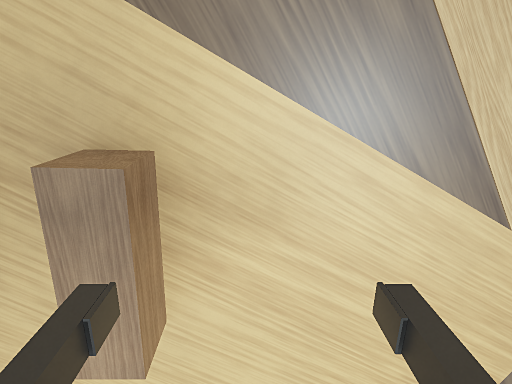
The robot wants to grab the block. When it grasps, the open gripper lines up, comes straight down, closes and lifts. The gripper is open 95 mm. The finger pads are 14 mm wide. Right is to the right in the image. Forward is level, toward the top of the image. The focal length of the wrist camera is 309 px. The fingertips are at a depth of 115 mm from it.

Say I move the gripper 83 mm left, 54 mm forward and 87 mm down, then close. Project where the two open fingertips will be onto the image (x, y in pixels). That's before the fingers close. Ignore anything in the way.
(23, 126) and (187, 128)

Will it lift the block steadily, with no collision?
No.

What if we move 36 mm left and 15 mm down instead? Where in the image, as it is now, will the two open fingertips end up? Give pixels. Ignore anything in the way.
(44, 276) and (275, 277)

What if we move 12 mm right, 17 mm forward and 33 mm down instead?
(169, 219) and (376, 220)

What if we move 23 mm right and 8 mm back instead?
(183, 314) and (431, 313)

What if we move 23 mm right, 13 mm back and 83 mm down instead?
(209, 233) and (357, 233)

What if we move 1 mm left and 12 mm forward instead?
(110, 270) and (373, 270)
